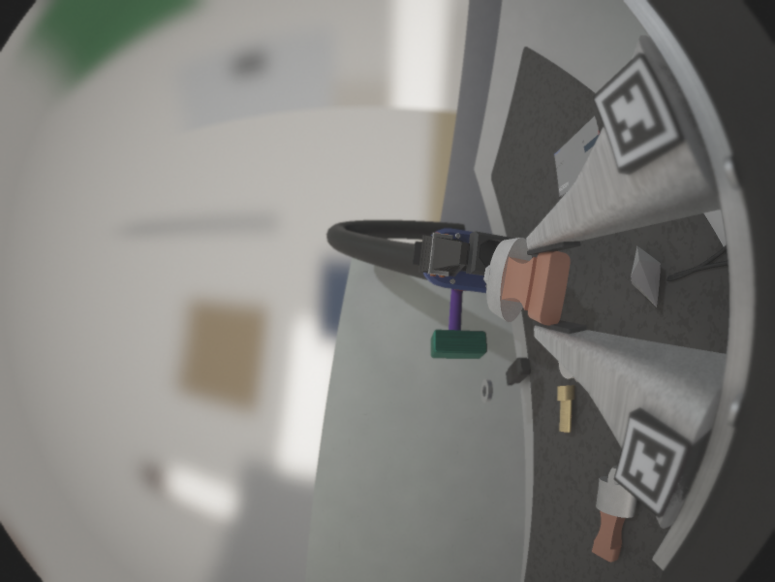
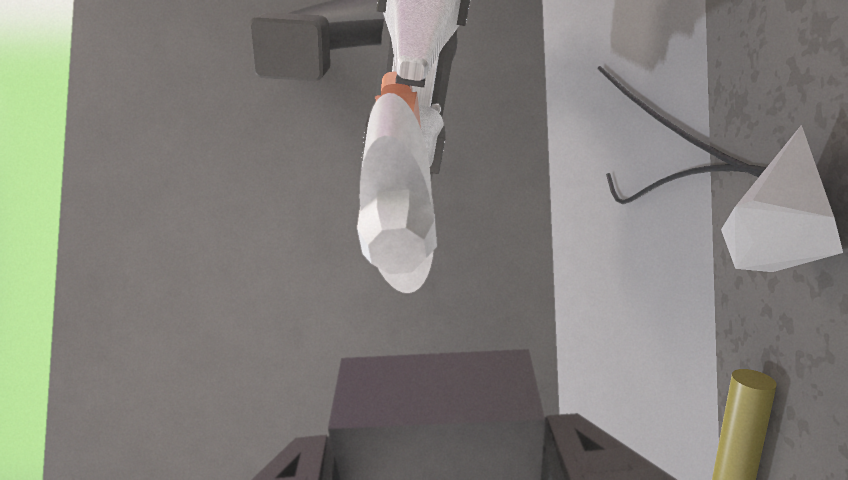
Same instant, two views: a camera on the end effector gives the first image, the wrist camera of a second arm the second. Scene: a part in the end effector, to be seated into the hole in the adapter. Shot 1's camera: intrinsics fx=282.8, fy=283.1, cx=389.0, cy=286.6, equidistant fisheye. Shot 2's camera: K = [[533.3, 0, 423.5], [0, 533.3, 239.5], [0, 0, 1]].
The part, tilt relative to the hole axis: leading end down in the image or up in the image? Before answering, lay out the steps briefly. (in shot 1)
Leading end at [494, 275]
50 mm back along its center line: [529, 283]
If it were straight, that would be at [533, 275]
The difference has a component of 7.1 px down in the image
At about 2.3 px/mm, that's 7.1 / 2.3 = 3.1 mm
Its tail end leans asin(3.1 / 50) = 4° that way, so its leading end points up in the image
Final answer: up
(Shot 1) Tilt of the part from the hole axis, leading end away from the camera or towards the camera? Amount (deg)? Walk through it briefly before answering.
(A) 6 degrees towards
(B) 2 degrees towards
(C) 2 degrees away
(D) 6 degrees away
Leading end at [494, 275]
50 mm back along its center line: [529, 283]
If it were straight, that would be at [533, 275]
The difference has a component of 4.2 px towards the camera
At about 1.96 px/mm, that's 4.2 / 1.96 = 2.1 mm
Its tail end leans asin(2.1 / 50) = 2° that way, so its leading end points away from the camera
Final answer: C
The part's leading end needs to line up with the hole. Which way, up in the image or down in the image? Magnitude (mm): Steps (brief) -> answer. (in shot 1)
Leading end at [494, 275], hole at [493, 253]
Gap along the axis ≈ 27.1 mm
Pushed straight in, it lands at [481, 275]
Its miss has a component of 20.4 px down in the image
Scale that way ≈ 1.44 px/mm
Offset = 20.4 / 1.44 = 14.2 mm
Final answer: up, 14.2 mm
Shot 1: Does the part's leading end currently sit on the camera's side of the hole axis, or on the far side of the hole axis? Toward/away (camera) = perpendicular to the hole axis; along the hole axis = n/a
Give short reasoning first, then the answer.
Shot 1: leading end at [494, 275], hole at [493, 253]
Shot 2: leading end at [397, 251], hole at [436, 409]
Let g be the gap along the axis, d the offset away from shot 1's camera, and s the offset downward in shot 1
s ≈ 14.2 mm
In shot 1 it looks -1.9 mm out along the axis: 0.35 g + 0.93 d - 0.09 s = -1.9
In shot 2 it looks 31.1 mm out along the axis: 0.76 g - 0.14 d + 0.64 s = 31.1
Solving: g = 27.0 mm, d = -10.8 mm
Final answer: camera's side
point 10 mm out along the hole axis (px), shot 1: [498, 252]
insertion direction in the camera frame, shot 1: [0.02, -0.04, 1.00]
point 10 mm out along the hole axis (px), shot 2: [436, 368]
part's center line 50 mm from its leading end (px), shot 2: [400, 145]
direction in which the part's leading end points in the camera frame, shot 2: [0.03, 0.58, -0.81]
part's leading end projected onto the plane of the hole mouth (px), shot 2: [389, 342]
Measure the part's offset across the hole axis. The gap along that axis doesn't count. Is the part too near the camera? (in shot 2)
Yes
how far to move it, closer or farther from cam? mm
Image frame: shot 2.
farther, 15.7 mm
